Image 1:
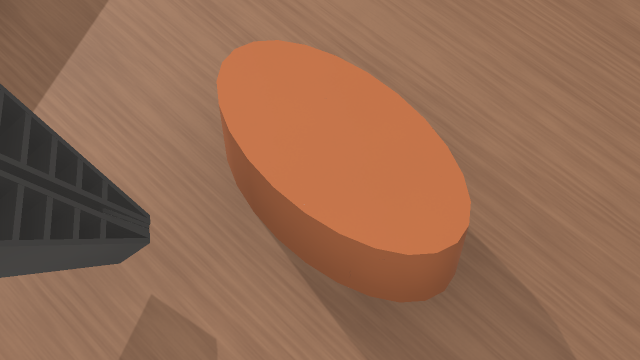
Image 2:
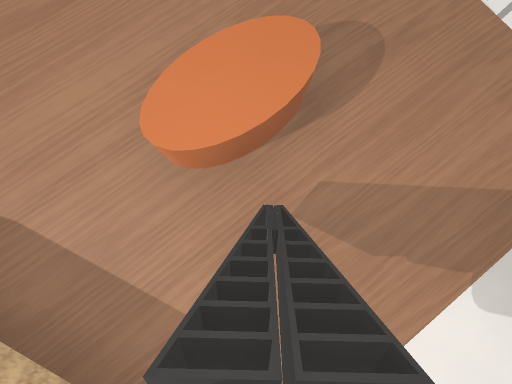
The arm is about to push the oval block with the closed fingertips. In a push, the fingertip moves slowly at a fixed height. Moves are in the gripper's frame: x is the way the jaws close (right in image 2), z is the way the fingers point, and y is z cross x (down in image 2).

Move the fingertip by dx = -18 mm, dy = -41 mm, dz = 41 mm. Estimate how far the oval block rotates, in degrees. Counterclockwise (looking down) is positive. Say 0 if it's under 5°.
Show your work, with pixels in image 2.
The push goes from (272, 217) to (243, 120).
In image 2, it goes mostly up.
The center of mass is at (235, 97).
The push's line passes through the center of mass.
Pushing up, through the center of mass, slides it with almost no turn.
Answer: 0
